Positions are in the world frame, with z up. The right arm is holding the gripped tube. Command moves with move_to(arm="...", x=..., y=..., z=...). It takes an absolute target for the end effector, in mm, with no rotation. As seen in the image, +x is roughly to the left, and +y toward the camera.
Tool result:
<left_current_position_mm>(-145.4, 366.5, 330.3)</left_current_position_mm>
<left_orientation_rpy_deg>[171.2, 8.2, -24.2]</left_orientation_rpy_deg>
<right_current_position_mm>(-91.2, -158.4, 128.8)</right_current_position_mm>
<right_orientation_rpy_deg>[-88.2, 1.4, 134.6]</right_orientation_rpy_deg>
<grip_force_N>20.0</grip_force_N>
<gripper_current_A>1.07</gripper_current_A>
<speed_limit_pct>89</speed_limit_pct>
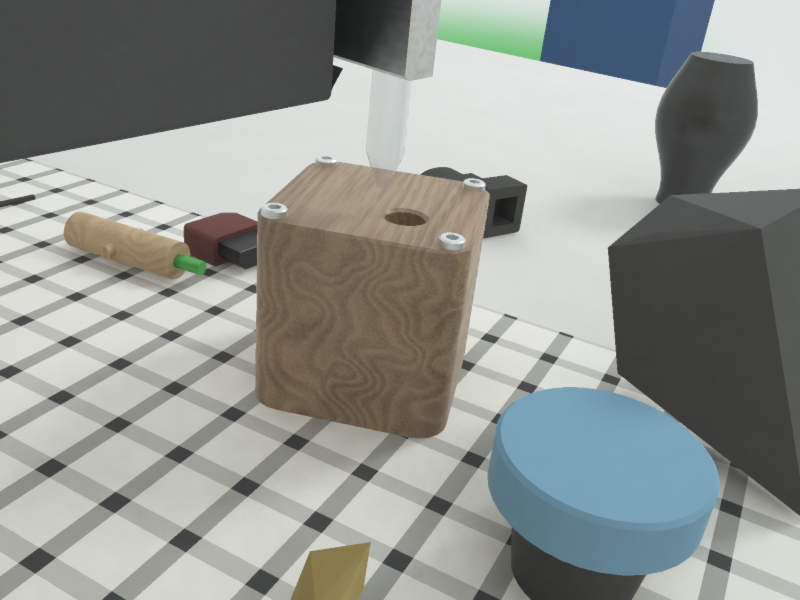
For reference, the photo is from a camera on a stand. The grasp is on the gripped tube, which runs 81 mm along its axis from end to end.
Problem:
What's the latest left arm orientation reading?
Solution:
[171.2, 8.2, -24.2]
